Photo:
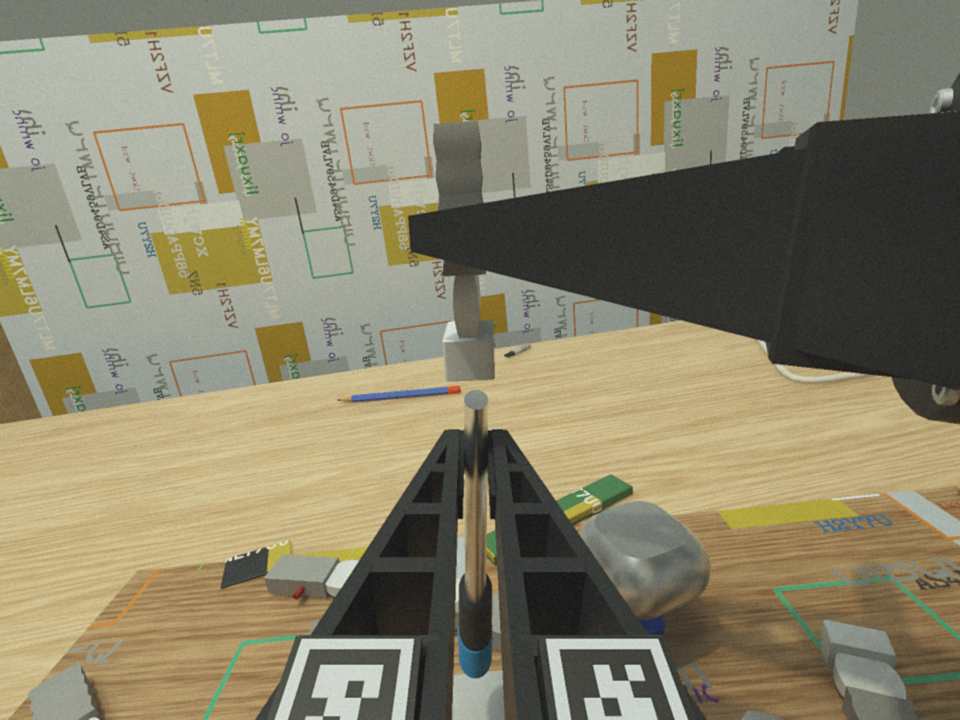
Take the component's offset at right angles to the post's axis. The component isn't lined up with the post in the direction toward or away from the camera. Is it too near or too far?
Too far
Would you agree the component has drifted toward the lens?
No
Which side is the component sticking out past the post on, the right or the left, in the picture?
left
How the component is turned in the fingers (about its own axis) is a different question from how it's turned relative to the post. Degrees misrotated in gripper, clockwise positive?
-25°
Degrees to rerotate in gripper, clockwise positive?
+25°
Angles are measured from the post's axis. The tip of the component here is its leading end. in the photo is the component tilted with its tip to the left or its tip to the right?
right
